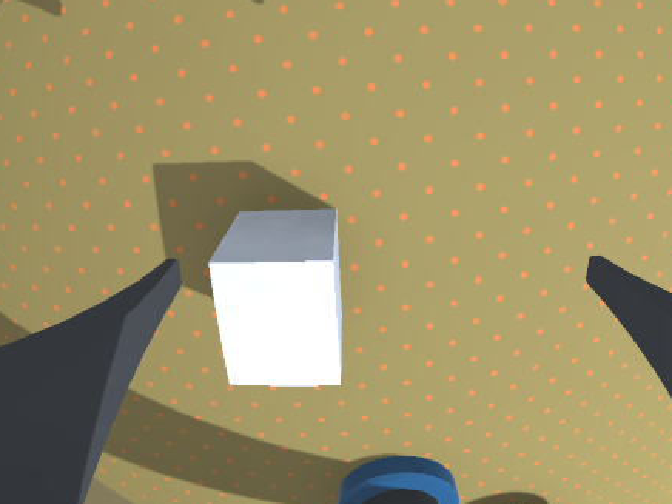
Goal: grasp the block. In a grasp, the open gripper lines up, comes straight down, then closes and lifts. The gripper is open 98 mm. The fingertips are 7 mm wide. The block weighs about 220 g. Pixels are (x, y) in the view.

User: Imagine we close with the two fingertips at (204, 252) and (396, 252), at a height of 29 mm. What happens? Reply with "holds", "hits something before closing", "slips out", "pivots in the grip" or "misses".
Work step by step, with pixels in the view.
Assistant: Way in: clear.
The fingers overlap it by 40 mm from their tips.
Width at the pads: 54 mm
Once gripped, the pads press on it head-on.
Weight: about 220 g
Center of mass: (285, 293), 20 mm horizontally from the middle of where it's gripped
The pads can hold that.
Answer: holds
